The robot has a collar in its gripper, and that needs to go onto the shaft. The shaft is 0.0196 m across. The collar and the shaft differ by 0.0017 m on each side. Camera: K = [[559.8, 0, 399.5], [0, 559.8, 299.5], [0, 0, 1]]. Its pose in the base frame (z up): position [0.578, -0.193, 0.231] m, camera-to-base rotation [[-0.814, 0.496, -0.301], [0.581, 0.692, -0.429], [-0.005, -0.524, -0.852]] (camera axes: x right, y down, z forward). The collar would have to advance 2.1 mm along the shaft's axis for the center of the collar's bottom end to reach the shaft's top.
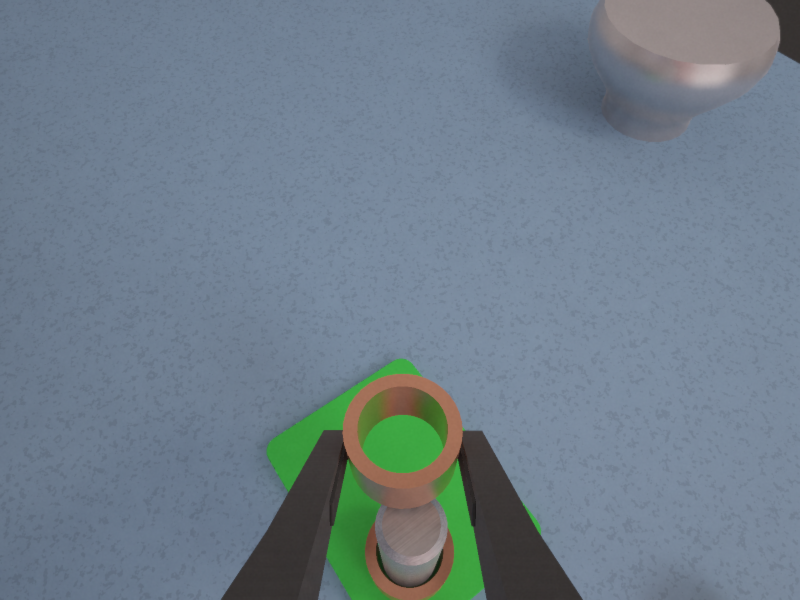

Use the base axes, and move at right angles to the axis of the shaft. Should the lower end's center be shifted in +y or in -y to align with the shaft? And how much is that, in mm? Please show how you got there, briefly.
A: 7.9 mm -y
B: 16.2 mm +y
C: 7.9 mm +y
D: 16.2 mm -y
Move right ≈ 2.2 mm, along [-0.81, 0.58, 0.00]
Move down in the image ≈ 18.4 mm, along [0.58, 0.81, 0.00]
y: 2.2 × 0.58 + 18.4 × 0.81 = 16.2 mm
=> B
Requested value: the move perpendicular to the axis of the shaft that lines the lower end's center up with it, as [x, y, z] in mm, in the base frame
[8.9, 16.3, 0.0]
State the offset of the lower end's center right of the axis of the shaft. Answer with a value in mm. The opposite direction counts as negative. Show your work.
Lower end at [402, 453], shaft at [411, 524]
Gap along the axis ≈ 2.1 mm
Pushed straight on, it lands at [402, 455]
Its miss has a component of 8.0 px left
Scale that way ≈ 3.63 px/mm
Offset = 8.0 / 3.63 = 2.2 mm
=> -2.2
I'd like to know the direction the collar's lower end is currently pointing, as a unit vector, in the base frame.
[0.02, 0.04, -1.00]
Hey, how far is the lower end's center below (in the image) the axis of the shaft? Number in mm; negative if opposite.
-18.4
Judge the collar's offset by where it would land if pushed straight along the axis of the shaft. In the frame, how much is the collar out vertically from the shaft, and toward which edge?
18.4 mm, toward the top edge
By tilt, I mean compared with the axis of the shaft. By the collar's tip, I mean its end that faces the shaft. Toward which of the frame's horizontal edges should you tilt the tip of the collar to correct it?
Toward the top edge
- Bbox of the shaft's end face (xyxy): [382, 494, 440, 556]
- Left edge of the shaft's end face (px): [382, 524]
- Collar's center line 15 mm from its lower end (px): [402, 434]
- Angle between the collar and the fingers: 45 deg
